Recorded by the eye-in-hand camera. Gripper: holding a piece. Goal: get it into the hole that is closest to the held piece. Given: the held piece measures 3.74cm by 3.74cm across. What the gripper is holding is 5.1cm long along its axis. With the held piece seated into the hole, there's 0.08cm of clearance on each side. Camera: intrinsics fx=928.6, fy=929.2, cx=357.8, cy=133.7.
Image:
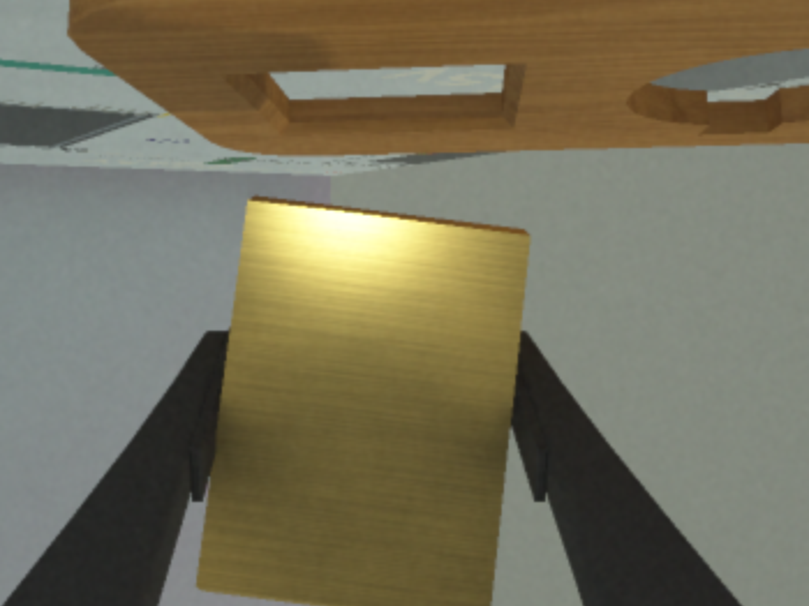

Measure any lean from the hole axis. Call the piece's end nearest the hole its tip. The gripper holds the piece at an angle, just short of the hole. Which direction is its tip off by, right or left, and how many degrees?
Right, 8 degrees
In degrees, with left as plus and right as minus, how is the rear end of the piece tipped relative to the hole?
+8°
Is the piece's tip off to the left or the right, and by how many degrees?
The right, 8°
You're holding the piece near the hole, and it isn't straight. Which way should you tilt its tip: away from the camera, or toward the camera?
away
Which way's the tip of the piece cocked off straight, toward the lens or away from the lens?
Toward
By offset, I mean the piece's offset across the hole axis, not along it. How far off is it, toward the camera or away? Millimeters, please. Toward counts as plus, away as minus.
+6.6 mm
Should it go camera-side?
No.
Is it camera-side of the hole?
Yes.
